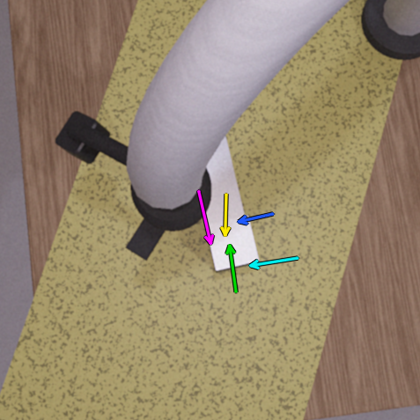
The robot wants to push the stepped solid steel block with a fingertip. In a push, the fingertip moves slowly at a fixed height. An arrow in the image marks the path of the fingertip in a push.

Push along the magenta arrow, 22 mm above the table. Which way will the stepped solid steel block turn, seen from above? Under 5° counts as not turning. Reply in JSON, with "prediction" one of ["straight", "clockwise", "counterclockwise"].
{"prediction": "counterclockwise"}
